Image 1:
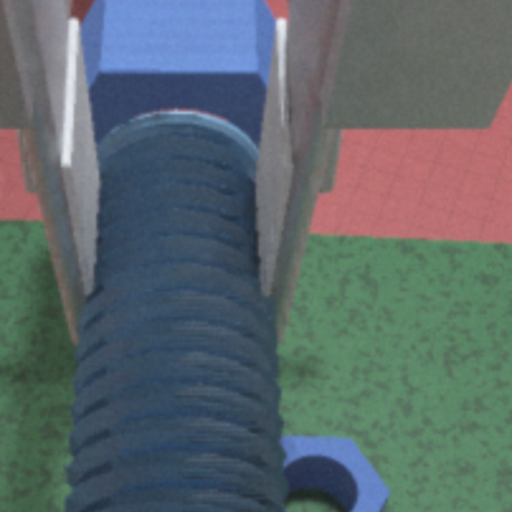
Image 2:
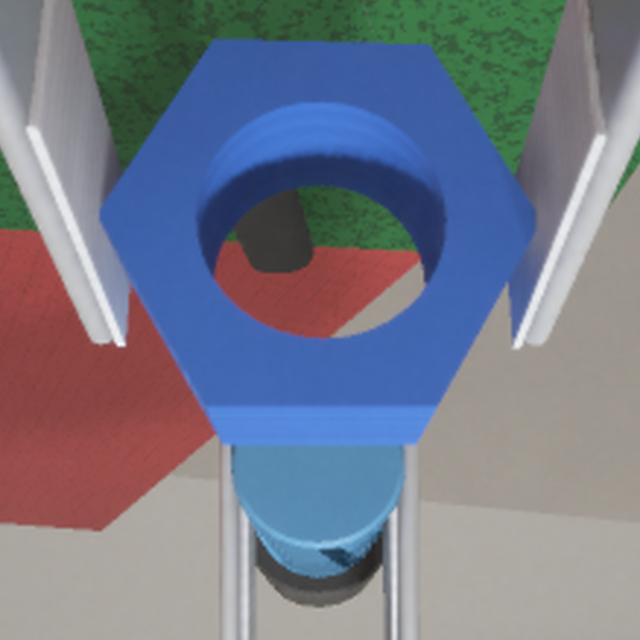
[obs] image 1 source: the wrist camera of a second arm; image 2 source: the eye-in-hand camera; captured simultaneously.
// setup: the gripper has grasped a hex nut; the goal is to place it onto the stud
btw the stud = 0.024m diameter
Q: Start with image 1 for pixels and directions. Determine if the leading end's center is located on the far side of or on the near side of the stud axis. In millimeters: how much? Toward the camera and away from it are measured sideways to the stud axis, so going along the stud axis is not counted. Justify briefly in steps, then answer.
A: Leading end at (178, 169), stud at (176, 175)
Gap along the axis ≈ 18.4 mm
Pushed straight on, it lands at (178, 260)
Its miss has a component of 85.3 px to the far side
Scale that way ≈ 4.8 px/mm
Offset = 85.3 / 4.8 = 17.8 mm
So: far side, 17.8 mm

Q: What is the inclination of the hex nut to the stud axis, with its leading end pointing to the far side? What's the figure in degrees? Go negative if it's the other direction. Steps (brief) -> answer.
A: Leading end at (178, 169)
20 mm back along its center line: (180, 82)
If it were straight, that would be at (178, 83)
The difference has a component of 0.6 px to the near side
At about 4.73 px/mm, that's 0.6 / 4.73 = 0.1 mm
Its tail end leans asin(0.1 / 20) = 0° that way
So: 0
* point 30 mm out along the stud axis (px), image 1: (176, 26)
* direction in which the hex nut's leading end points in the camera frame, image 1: [-0.01, 0.87, -0.50]
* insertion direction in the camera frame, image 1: [0.00, 0.86, -0.51]
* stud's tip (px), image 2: (318, 459)
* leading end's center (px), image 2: (320, 284)
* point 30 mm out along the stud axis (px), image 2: (317, 410)
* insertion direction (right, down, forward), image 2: [-0.05, 0.21, 0.98]
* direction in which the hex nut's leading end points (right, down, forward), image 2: [-0.06, 0.21, 0.98]
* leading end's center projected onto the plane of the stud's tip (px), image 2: (320, 329)

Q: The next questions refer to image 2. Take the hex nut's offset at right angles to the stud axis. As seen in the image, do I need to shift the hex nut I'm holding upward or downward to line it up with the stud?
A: downward
